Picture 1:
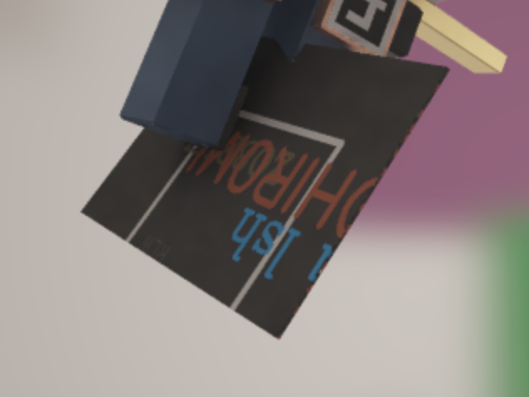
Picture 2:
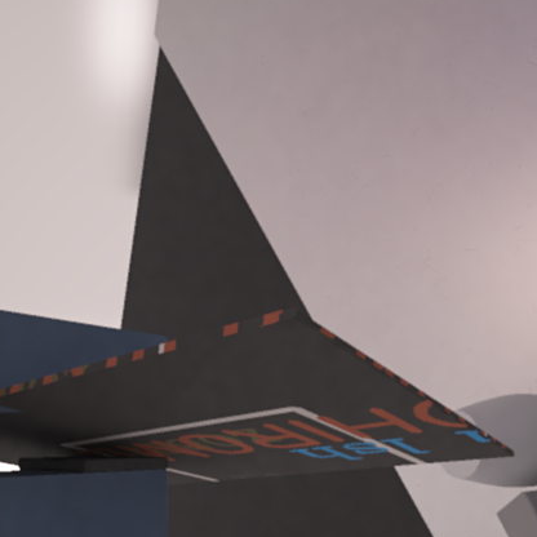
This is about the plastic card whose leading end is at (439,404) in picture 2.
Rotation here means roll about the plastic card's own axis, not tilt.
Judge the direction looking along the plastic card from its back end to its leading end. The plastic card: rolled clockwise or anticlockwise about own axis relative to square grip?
anticlockwise
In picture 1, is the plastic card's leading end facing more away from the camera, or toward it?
toward
